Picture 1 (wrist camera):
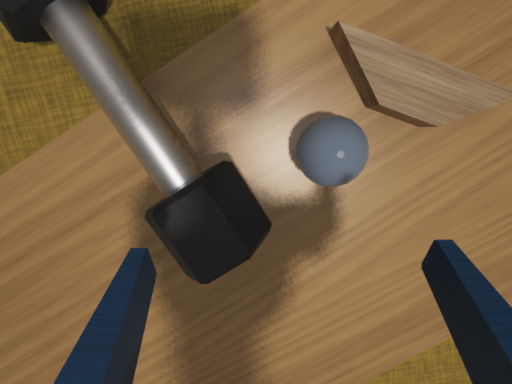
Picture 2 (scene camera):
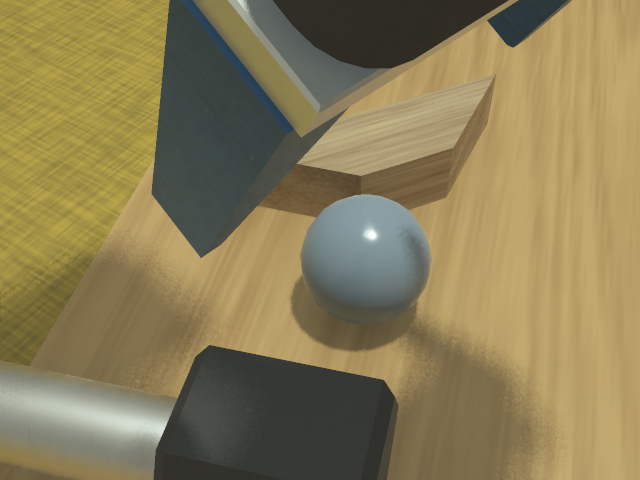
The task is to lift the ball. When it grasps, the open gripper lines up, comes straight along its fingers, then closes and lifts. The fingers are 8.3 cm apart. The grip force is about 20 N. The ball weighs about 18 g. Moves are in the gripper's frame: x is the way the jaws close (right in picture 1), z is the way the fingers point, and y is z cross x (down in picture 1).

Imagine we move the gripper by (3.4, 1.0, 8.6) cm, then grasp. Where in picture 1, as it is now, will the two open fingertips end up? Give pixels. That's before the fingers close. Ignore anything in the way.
(257, 133) and (417, 129)

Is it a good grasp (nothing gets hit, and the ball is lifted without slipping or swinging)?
Yes

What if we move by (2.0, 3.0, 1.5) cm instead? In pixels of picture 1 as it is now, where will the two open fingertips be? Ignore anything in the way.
(227, 274) and (436, 268)

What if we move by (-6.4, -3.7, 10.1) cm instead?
(42, 33) and (224, 28)
